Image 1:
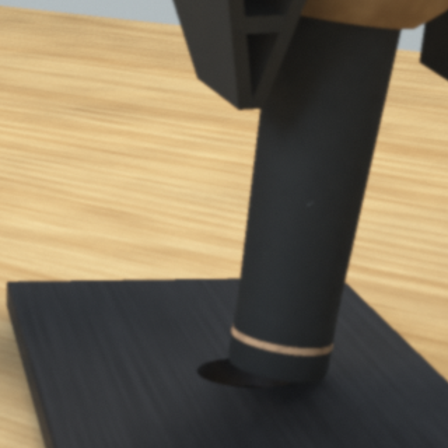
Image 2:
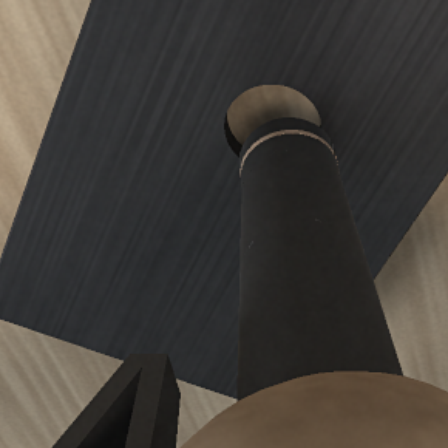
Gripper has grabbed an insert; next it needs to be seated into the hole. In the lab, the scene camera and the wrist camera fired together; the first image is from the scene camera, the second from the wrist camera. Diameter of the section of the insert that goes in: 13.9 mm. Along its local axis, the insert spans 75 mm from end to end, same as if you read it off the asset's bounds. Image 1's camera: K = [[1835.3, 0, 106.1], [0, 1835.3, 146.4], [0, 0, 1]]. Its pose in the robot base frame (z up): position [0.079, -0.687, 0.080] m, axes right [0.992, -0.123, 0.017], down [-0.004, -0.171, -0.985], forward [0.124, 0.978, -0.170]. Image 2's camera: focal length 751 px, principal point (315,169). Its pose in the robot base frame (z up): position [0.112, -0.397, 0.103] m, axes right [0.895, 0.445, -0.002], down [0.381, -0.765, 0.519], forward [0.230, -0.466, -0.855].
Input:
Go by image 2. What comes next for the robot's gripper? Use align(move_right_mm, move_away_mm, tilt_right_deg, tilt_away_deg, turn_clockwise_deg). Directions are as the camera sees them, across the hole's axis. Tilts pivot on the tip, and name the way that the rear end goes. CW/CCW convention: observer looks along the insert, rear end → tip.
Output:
align(-2.4, -3.5, -7, -3, 0)
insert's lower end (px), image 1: (277,367)
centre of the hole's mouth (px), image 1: (248,372)
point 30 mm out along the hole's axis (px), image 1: (254,159)
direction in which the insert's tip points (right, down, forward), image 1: [-0.15, 0.98, 0.16]
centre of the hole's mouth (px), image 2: (272,129)
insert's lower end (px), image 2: (287,155)
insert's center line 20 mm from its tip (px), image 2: (299,244)
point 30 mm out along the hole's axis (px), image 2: (259,255)
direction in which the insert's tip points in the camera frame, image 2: [-0.11, -0.57, 0.81]
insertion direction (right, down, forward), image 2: [0.00, -0.52, 0.85]
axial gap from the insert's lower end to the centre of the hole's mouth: 1 mm
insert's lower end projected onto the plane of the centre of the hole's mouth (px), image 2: (287,151)
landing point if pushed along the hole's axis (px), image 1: (276,377)

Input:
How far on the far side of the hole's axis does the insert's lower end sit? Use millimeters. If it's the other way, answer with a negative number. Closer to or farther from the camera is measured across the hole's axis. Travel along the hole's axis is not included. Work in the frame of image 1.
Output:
-2

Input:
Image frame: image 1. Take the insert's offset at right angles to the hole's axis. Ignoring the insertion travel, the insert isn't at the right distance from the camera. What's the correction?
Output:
Move it farther from the camera.

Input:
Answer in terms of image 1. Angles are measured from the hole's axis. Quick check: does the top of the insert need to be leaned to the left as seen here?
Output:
Yes.
